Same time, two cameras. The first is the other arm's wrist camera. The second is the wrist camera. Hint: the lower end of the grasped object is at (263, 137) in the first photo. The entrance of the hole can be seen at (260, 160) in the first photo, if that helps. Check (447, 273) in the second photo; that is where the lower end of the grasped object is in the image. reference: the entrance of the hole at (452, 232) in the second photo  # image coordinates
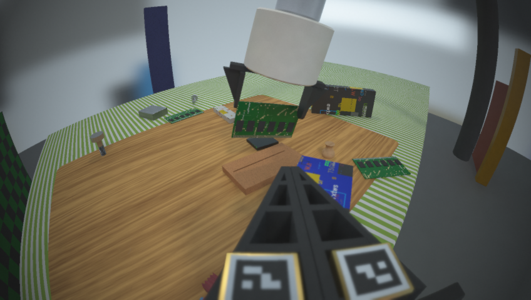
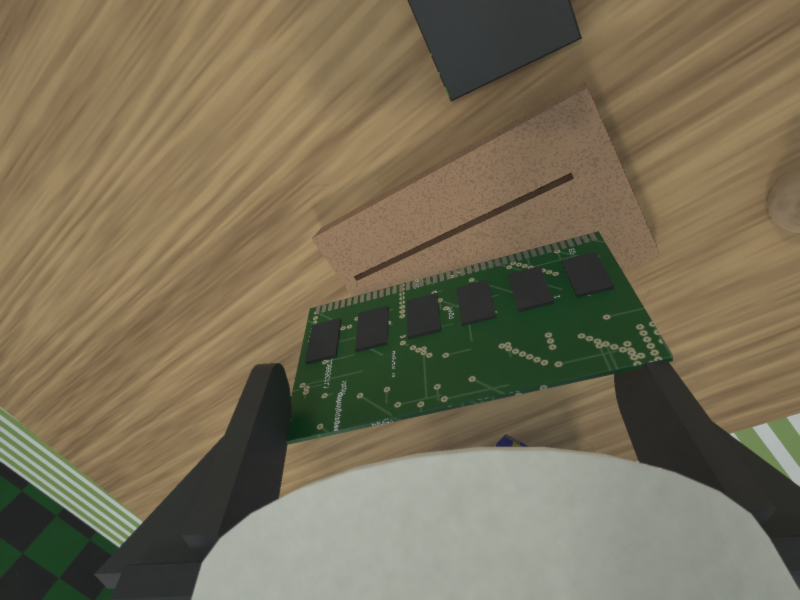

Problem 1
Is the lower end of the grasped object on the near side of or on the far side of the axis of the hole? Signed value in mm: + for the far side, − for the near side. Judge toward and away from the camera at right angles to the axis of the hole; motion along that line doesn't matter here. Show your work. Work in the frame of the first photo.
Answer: The first photo: leading end at (263, 137), hole at (260, 160)
The second photo: leading end at (447, 273), hole at (452, 232)
Let g be the gap along the axis, d the offset away from the first photo's camera, and s the offset to the right in the first photo
s ≈ 3.6 mm
In the first photo it looks 29.6 mm out along the axis: 0.83 g + 0.56 d = 29.6
In the second photo it looks 11.3 mm out along the axis: 0.44 g - 0.88 d - 0.2 s = 11.3
Solving: g = 33.6 mm, d = 3.1 mm
So: 3.1
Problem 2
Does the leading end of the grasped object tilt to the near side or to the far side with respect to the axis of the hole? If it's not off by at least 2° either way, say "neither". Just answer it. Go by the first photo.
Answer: Far side
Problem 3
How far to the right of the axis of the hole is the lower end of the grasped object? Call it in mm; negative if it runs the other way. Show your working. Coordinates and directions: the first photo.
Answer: Leading end at (263, 137), hole at (260, 160)
Gap along the axis ≈ 33.6 mm
Pushed straight in, it lands at (263, 159)
Its miss has a component of 2.6 px right
Scale that way ≈ 0.73 px/mm
Offset = 2.6 / 0.73 = 3.6 mm
So: 3.6
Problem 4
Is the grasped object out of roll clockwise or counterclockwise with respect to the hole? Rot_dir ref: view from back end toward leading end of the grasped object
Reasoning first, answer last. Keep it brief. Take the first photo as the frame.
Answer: Across its leading end, its midline runs from (232, 137) to (289, 137)
Matched to the hole, that would run from (236, 142) to (285, 133)
So it's rolled about 15° clockwise
So: Clockwise
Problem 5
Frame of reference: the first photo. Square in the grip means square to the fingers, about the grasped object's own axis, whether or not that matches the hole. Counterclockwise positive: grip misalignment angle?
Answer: +14°
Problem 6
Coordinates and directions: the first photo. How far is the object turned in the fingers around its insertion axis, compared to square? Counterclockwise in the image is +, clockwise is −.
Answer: 14°
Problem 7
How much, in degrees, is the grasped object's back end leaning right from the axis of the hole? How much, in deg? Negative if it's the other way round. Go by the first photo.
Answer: 14
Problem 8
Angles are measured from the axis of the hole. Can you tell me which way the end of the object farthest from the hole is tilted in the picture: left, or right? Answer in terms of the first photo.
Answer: Right
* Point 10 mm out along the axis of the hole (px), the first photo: (260, 154)
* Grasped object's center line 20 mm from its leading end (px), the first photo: (266, 124)
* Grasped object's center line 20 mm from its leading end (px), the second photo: (453, 318)
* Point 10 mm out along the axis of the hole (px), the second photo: (447, 245)
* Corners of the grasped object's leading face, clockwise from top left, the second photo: (315, 306), (590, 232), (591, 237), (318, 310)
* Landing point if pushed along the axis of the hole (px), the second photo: (463, 226)
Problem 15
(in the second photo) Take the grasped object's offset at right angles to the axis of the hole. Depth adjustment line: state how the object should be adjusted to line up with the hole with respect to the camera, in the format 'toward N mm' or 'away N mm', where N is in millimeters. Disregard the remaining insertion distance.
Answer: away 3.7 mm
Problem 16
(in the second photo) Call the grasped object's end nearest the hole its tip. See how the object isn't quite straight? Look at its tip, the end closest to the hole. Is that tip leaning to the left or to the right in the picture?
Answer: Left
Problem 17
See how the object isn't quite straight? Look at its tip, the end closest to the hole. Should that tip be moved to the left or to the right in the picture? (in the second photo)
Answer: Right
